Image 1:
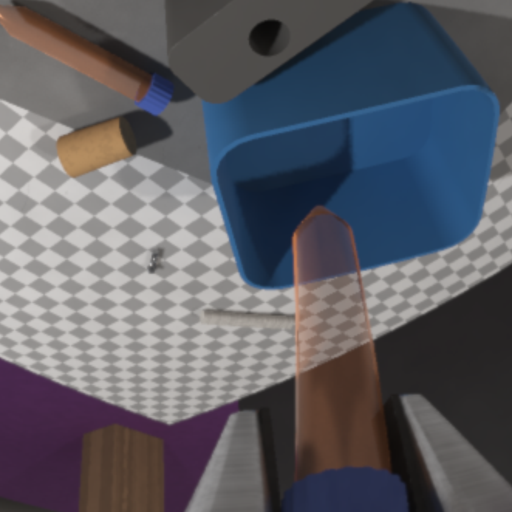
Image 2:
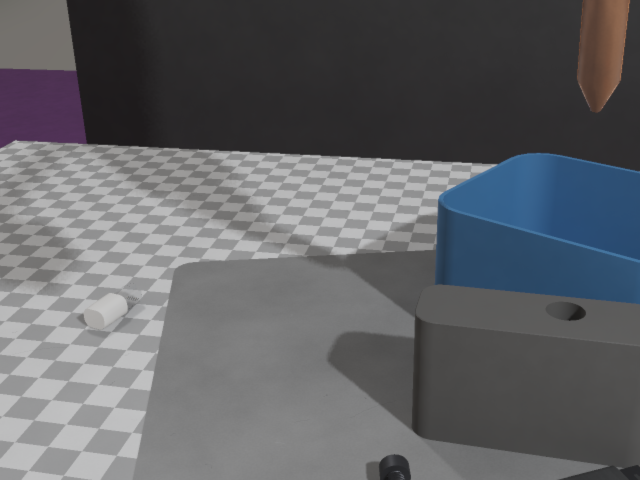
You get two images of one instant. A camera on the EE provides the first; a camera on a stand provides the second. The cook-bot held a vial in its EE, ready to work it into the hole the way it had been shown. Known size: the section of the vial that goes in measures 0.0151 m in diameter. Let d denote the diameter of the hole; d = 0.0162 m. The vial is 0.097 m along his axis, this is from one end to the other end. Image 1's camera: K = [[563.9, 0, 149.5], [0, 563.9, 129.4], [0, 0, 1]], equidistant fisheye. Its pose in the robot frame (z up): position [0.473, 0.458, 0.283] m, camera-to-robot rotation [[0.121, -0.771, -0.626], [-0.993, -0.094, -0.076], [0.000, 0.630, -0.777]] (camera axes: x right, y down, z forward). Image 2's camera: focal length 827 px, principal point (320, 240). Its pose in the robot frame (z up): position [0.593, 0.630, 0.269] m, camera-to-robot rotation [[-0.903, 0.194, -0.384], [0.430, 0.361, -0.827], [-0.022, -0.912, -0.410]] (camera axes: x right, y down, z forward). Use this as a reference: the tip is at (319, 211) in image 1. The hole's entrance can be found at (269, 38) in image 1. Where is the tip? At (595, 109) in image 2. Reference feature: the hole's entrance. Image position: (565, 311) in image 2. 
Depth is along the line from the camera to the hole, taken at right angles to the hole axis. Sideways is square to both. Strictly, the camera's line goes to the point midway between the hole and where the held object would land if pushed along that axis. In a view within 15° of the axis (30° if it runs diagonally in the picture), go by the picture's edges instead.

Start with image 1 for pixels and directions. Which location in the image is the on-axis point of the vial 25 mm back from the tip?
(326, 267)
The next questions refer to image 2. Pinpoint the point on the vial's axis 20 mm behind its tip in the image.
(600, 62)
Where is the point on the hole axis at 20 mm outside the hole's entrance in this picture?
(570, 267)
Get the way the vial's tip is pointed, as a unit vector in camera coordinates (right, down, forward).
[0.14, 0.73, 0.66]
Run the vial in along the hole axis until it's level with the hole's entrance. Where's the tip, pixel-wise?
(572, 308)
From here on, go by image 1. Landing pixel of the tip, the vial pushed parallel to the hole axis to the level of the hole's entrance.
(268, 46)
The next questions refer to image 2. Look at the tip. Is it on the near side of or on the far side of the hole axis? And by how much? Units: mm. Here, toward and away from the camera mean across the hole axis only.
2.9 mm to the far side
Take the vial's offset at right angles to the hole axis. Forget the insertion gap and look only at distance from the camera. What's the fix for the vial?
Move it toward the camera.
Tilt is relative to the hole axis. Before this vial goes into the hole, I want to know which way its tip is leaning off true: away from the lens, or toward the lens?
Away from the lens
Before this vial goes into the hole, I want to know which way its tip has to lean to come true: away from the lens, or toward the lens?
Toward the lens
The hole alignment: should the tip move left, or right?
Left
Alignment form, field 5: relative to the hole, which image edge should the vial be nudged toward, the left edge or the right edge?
Left edge
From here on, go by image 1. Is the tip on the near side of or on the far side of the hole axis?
Far side
